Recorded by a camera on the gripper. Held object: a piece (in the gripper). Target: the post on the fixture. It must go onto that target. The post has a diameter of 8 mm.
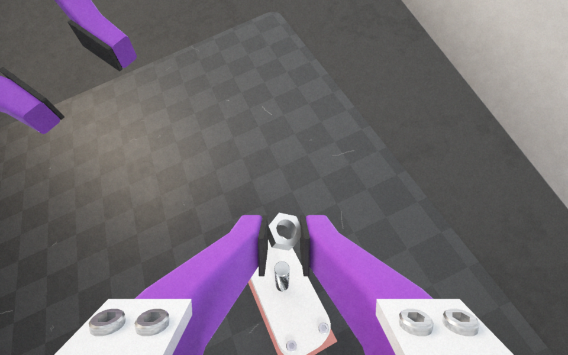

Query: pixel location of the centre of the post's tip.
(281, 268)

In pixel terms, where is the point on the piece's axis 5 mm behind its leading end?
(285, 230)

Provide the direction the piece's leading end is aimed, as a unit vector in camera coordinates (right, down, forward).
[-0.30, 0.46, 0.83]

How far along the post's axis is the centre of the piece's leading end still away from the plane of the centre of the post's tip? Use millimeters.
34 mm

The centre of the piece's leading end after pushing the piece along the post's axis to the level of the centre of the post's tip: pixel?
(281, 262)

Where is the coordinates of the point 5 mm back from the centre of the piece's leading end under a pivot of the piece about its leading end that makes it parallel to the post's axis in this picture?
(281, 229)

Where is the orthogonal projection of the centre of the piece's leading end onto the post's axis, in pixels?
(281, 241)

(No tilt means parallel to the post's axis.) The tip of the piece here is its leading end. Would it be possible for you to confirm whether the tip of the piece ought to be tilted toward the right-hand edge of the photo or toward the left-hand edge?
It ought to be tilted toward the right-hand edge.

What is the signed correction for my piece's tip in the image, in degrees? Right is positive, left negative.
17°

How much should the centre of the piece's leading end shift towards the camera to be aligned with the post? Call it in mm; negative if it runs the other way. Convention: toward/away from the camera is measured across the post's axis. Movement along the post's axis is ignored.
3

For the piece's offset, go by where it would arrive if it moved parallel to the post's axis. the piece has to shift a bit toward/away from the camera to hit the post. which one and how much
toward, 3 mm

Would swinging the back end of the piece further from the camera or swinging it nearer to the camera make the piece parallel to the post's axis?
Further
